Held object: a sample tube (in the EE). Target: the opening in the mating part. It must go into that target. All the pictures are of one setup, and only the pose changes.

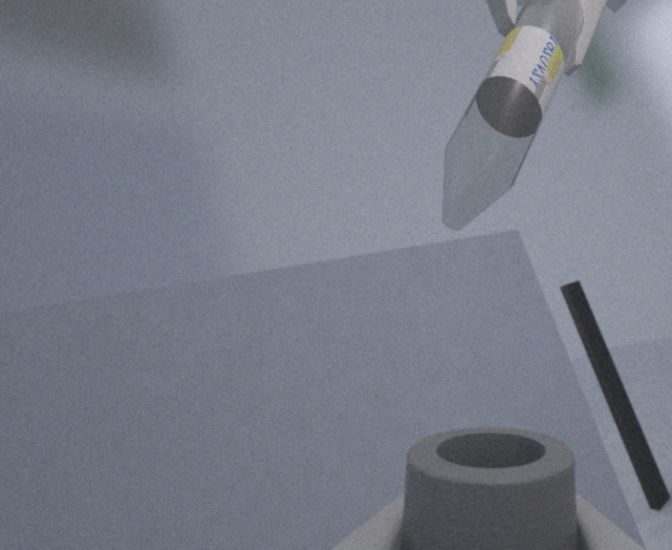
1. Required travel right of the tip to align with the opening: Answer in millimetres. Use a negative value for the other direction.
13.1

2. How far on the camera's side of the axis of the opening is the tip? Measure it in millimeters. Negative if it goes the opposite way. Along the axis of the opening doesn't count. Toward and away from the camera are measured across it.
-14.0

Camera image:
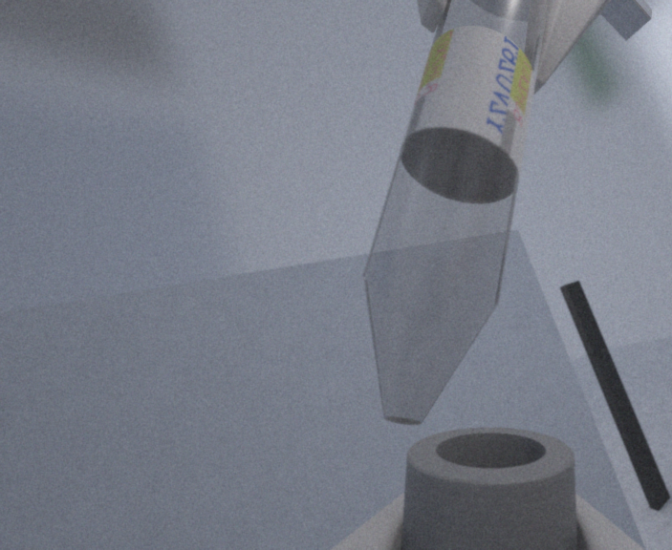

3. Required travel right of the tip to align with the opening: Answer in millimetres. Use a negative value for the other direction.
18.5

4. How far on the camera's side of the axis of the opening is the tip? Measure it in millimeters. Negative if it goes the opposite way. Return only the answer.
24.9

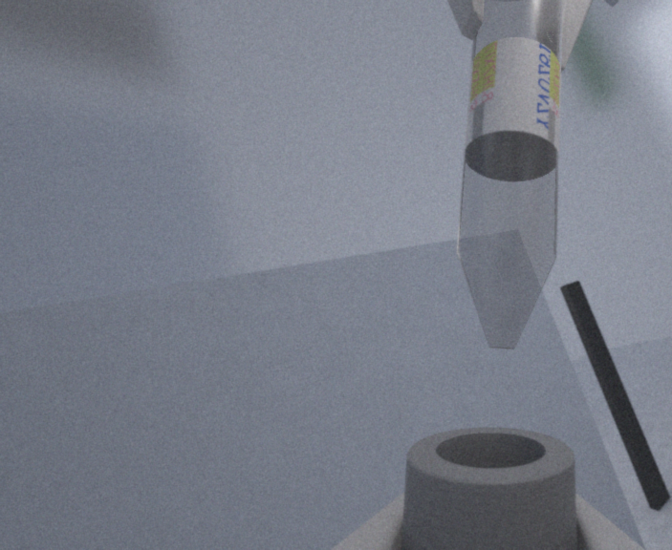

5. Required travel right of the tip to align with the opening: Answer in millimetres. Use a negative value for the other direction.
-2.5

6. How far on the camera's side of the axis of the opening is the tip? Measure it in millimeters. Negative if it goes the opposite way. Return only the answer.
3.6

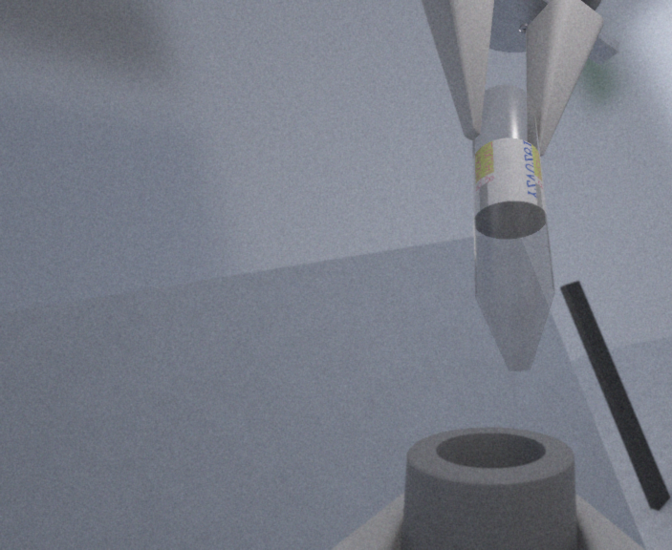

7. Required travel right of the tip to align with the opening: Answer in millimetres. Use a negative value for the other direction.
-7.8

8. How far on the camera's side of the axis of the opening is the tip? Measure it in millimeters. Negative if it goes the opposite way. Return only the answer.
-14.7

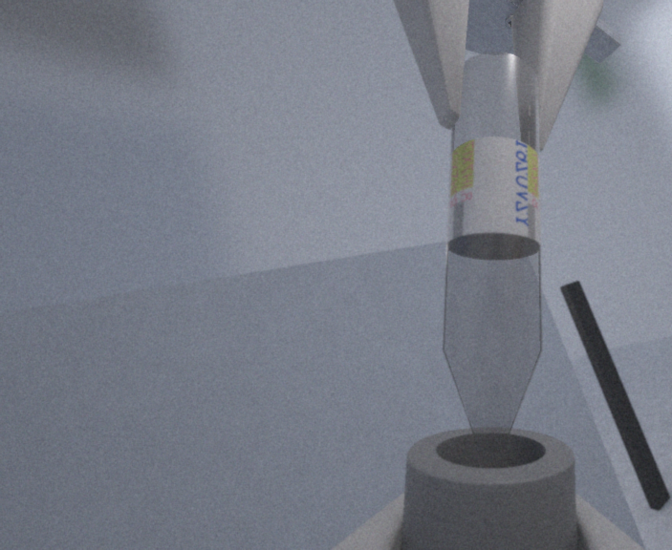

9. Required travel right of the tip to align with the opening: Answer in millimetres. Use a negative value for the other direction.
0.0

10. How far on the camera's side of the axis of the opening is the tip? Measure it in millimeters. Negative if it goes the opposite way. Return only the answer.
0.0

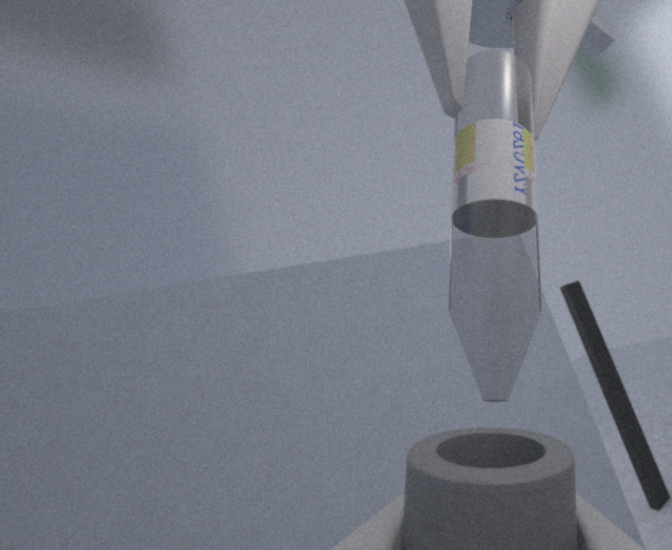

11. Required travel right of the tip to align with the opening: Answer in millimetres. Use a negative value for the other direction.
-1.1

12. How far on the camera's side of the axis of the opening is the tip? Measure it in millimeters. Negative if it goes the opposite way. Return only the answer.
-2.2

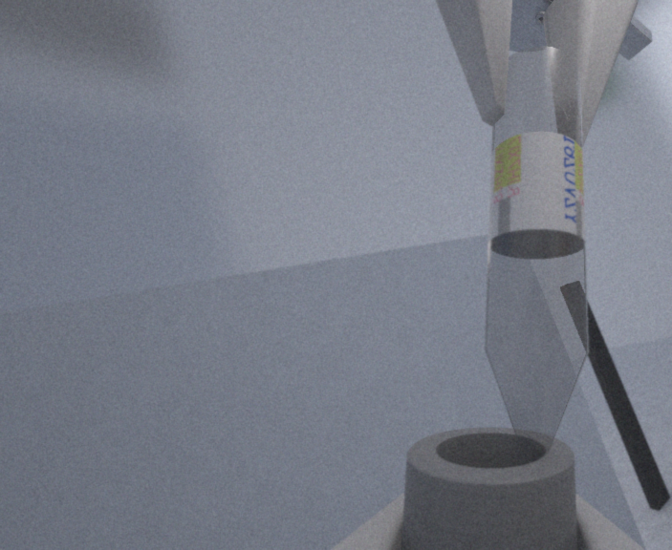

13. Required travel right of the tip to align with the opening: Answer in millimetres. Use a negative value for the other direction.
-10.9

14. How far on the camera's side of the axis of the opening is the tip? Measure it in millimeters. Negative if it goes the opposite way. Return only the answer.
2.3

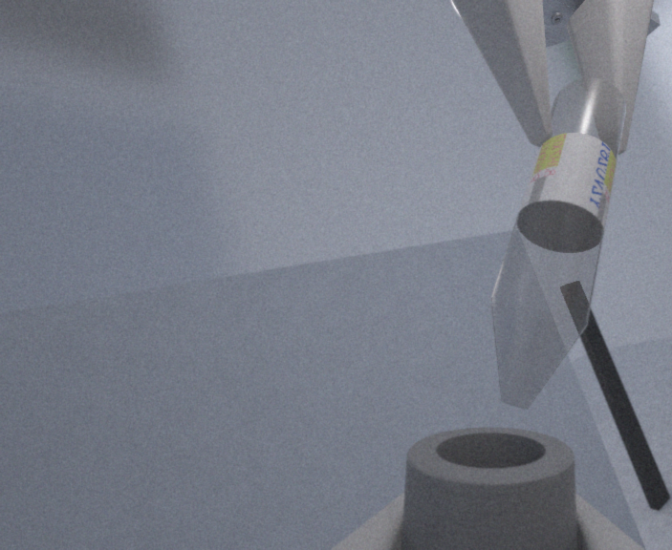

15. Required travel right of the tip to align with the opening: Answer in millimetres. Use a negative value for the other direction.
-5.7

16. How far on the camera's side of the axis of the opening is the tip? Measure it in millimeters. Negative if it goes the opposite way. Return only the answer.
5.5
